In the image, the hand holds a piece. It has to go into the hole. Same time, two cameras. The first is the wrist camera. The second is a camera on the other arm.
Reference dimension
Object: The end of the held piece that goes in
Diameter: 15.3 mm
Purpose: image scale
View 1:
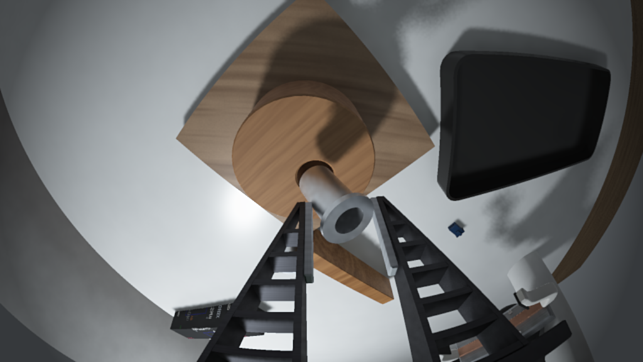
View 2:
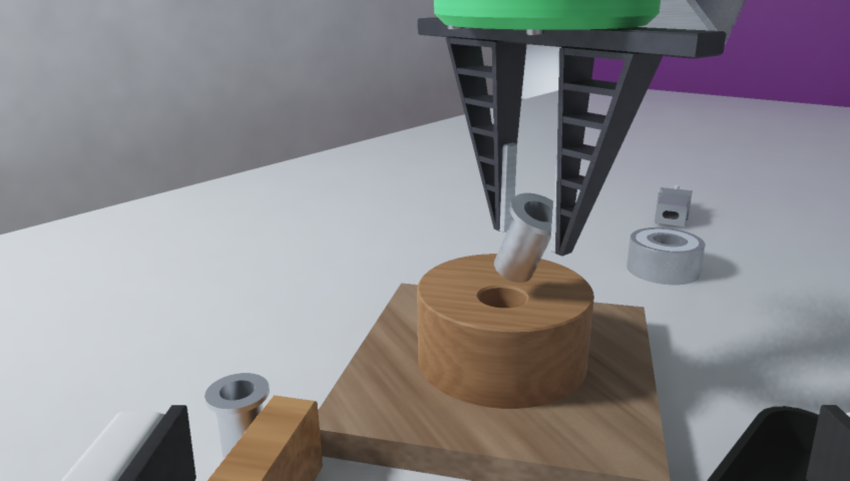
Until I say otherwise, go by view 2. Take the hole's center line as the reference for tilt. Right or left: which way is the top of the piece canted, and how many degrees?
Right, 17 degrees
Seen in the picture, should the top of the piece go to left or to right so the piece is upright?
left
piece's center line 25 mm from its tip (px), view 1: (345, 216)
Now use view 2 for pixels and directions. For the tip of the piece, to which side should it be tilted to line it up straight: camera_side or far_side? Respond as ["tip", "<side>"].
["tip", "camera_side"]
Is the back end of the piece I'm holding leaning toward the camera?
Yes.
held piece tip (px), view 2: (513, 267)
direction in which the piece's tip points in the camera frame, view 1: [-0.44, -0.48, 0.76]
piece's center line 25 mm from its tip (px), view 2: (536, 217)
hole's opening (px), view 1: (315, 177)
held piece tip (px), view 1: (315, 181)
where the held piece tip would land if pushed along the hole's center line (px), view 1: (315, 168)
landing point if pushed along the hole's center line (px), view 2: (512, 292)
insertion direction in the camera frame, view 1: [-0.04, -0.56, 0.83]
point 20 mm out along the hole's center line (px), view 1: (316, 204)
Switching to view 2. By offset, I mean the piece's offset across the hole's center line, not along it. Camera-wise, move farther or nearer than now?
Nearer
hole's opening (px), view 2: (502, 296)
